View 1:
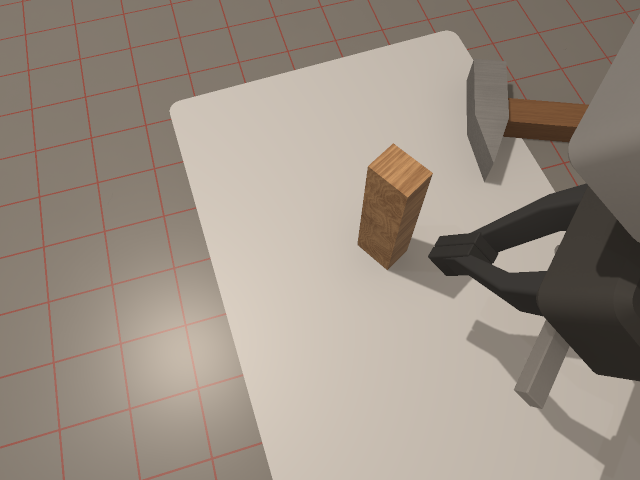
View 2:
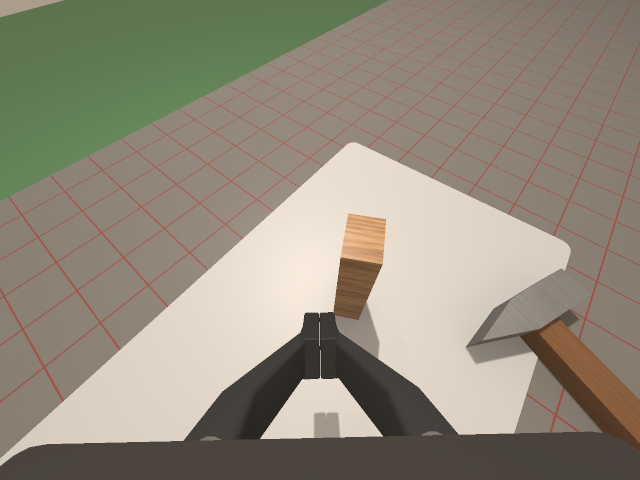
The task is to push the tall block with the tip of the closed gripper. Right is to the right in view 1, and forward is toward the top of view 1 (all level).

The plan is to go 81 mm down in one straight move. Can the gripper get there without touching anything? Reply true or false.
false
